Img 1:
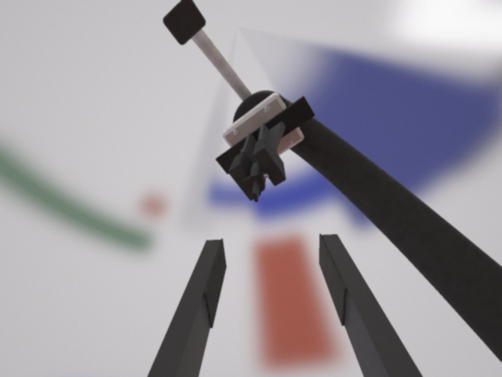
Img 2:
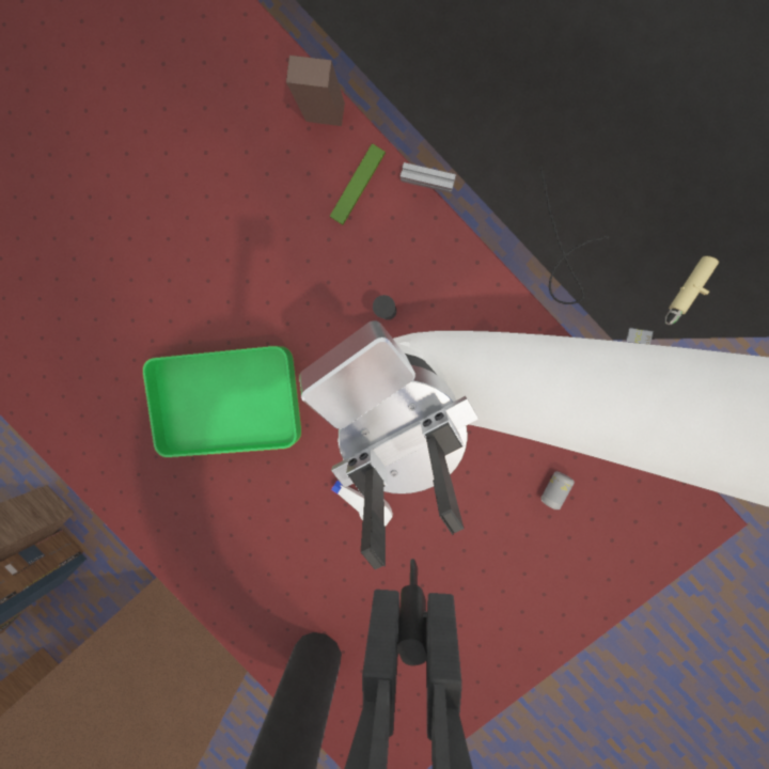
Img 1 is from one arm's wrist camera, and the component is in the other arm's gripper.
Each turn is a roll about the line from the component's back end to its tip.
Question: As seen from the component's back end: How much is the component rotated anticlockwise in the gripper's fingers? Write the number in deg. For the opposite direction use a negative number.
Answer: 18
